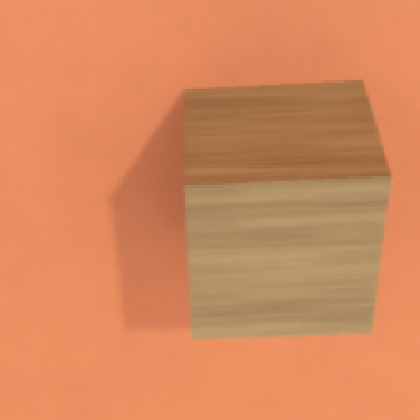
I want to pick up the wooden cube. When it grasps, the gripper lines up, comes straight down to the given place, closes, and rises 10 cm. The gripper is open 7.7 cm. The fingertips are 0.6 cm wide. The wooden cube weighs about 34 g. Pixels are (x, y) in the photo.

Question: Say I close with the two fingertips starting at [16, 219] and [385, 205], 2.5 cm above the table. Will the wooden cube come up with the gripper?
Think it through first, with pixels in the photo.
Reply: Way in: clear.
The fingers overlap it by 1.4 cm from their tips.
Width at the pads: 3.7 cm
Once gripped, the pads press on it head-on.
Weight: about 34 g
Center of mass: [277, 210], 0.4 cm horizontally from the middle of where it's gripped
The pads can hold that.
Answer: Yes.
